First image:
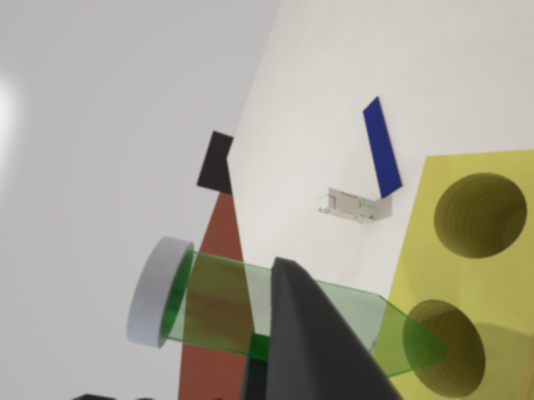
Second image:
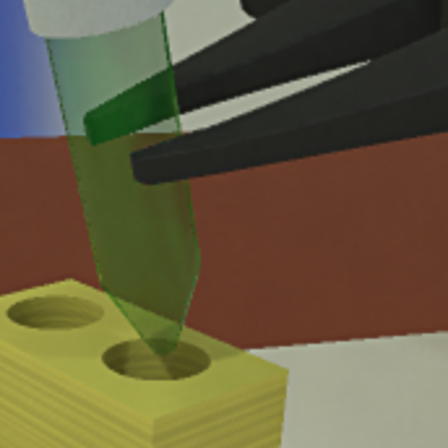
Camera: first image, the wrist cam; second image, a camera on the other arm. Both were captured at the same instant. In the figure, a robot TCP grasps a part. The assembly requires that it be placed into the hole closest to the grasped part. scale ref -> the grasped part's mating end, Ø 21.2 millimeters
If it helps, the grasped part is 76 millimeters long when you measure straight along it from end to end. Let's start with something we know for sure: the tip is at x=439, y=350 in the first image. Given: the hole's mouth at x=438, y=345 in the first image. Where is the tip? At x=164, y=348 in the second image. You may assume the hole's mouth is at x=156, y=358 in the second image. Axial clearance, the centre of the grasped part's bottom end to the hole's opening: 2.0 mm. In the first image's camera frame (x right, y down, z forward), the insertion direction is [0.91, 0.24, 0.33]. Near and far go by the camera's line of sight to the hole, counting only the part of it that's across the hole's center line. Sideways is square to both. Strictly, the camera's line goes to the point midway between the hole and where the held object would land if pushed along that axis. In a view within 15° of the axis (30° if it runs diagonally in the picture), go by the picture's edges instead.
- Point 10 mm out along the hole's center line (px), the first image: x=411, y=342
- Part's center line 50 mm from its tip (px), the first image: x=255, y=309
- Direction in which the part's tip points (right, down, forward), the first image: [0.97, 0.24, 0.06]
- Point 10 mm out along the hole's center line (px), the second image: x=157, y=315
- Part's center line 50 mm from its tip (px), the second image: x=122, y=124
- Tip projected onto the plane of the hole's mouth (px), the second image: x=164, y=356
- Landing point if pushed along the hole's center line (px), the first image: x=444, y=350

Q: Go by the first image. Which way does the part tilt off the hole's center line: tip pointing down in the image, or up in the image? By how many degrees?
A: Down, 6°

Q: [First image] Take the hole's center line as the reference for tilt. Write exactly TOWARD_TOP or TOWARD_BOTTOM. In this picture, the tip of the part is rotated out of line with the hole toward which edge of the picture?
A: TOWARD_BOTTOM

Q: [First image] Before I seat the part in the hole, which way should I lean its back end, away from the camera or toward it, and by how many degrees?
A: Toward the camera, by 14 degrees.

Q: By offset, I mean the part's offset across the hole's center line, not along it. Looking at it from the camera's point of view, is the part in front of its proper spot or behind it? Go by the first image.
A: front

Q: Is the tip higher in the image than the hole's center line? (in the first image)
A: No

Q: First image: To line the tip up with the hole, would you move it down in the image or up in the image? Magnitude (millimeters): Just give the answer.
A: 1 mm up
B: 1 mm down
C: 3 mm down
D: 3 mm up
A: A

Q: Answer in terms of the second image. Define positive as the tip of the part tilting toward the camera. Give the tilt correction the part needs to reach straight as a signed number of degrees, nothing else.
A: 11
